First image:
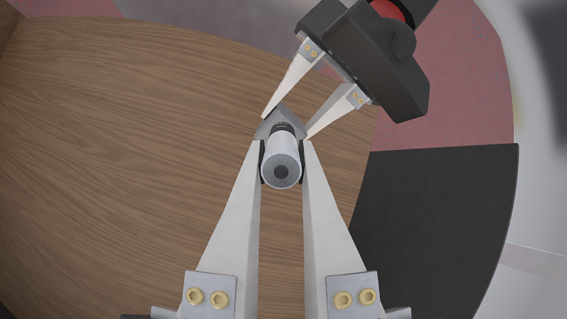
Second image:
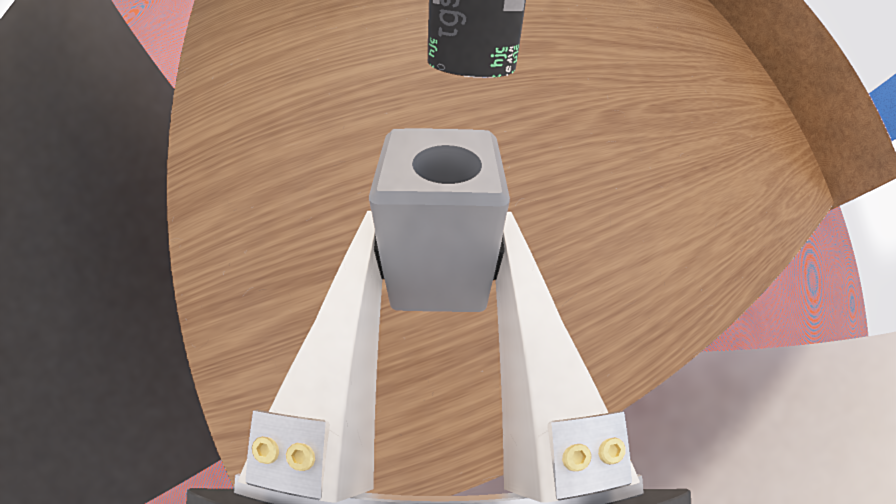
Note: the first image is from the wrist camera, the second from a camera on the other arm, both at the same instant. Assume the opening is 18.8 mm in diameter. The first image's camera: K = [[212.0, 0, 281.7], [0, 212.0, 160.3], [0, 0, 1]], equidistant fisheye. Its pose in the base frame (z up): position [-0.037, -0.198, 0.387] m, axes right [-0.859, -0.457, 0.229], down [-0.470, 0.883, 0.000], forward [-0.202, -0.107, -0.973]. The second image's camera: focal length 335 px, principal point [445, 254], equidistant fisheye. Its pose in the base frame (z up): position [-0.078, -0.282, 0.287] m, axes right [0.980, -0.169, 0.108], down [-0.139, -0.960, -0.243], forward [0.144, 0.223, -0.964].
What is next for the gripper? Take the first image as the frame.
Move the held battery 0.6 mm left and 7.2 mm down in the image. Then guide it straight in.
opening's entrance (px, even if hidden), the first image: [281, 132]
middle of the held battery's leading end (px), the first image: [282, 134]
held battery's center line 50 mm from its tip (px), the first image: [281, 159]
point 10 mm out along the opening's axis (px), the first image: [281, 135]
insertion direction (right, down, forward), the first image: [0.00, -0.39, 0.92]
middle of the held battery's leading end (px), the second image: [471, 64]
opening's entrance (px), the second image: [447, 162]
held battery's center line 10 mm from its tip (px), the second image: [475, 18]
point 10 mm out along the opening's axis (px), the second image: [448, 130]
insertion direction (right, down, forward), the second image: [-0.02, 0.65, 0.76]
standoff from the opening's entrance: 29.7 mm
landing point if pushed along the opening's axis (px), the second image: [464, 175]
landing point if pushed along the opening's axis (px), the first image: [282, 124]
